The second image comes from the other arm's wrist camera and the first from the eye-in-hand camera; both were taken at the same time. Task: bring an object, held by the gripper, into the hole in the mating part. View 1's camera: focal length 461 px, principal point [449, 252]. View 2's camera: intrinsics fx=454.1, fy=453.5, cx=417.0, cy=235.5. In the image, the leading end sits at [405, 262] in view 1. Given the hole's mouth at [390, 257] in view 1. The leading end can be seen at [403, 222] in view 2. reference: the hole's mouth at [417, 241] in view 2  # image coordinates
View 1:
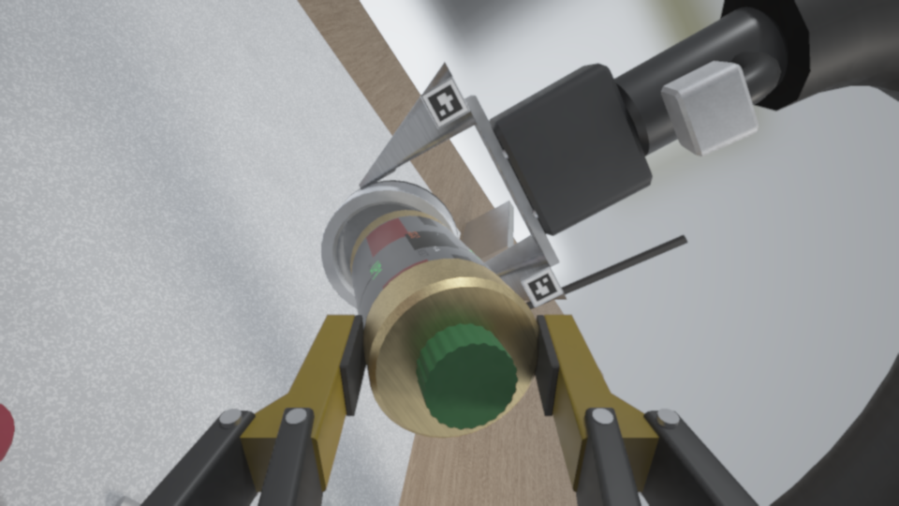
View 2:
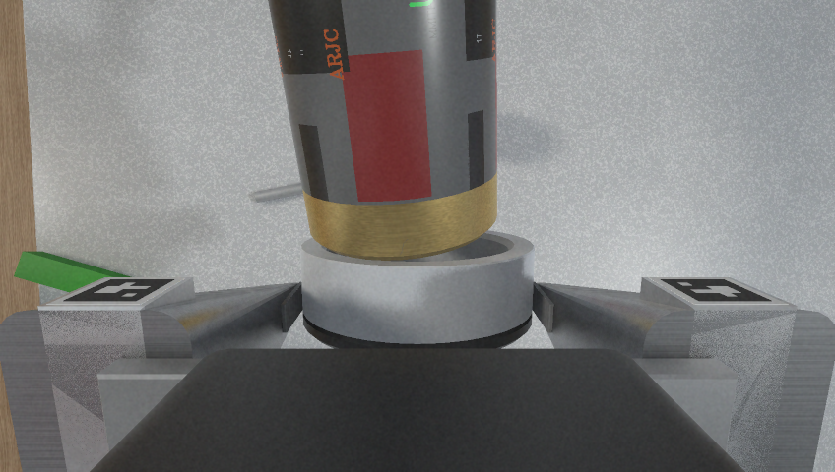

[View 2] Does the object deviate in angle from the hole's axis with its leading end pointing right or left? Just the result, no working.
Right
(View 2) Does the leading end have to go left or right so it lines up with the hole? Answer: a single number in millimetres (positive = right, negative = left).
4
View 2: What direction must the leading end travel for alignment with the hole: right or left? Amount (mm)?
Right, 4 mm
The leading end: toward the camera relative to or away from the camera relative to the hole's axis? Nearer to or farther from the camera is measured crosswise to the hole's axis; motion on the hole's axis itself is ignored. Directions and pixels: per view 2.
Toward
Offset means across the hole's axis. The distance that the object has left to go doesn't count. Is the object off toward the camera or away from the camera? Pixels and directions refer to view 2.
toward the camera
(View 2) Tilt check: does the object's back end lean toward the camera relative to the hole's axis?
Yes
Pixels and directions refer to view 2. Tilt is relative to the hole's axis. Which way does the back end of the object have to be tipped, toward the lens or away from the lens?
Away from the lens
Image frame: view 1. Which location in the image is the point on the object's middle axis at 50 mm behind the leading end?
[425, 300]
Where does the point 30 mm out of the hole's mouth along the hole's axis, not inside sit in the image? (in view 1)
[382, 281]
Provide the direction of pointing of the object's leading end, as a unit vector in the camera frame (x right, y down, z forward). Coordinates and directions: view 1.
[-0.25, -0.28, 0.93]
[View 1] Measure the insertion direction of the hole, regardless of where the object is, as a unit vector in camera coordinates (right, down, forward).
[0.00, -0.35, 0.94]
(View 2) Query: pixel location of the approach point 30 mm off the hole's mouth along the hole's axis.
[417, 142]
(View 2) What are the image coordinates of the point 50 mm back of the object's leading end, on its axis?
[386, 35]
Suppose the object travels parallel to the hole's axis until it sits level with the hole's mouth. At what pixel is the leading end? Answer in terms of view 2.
[404, 245]
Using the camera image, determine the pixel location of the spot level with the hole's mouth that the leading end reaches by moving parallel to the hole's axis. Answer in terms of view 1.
[406, 257]
